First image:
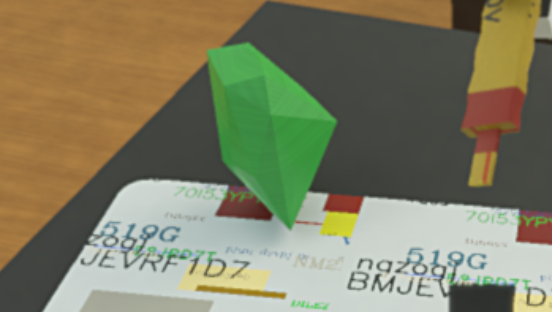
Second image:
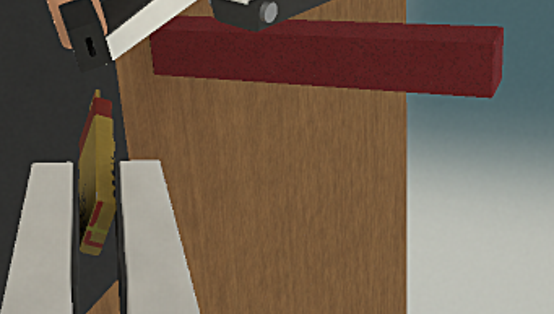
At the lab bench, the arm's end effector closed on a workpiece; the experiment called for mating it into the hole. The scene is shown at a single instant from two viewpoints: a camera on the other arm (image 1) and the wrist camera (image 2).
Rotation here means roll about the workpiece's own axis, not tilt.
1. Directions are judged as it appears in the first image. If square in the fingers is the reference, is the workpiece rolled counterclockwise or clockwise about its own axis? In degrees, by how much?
Counterclockwise, 18 degrees
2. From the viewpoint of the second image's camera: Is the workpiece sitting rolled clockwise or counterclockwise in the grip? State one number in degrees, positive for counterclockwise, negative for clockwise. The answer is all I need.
-18
